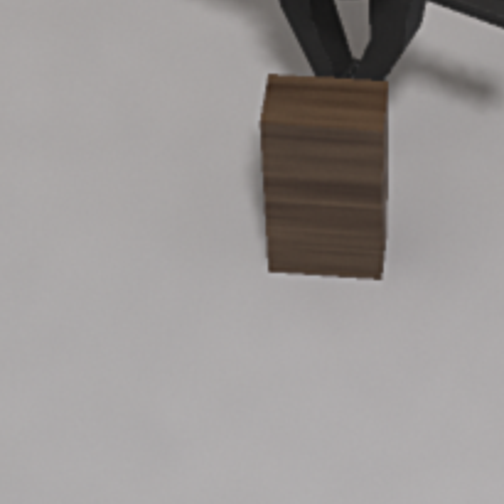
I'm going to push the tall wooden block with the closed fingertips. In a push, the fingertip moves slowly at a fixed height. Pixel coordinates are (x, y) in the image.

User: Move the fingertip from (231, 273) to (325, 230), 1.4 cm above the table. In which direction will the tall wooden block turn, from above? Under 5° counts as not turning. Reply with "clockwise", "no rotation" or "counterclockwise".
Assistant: clockwise
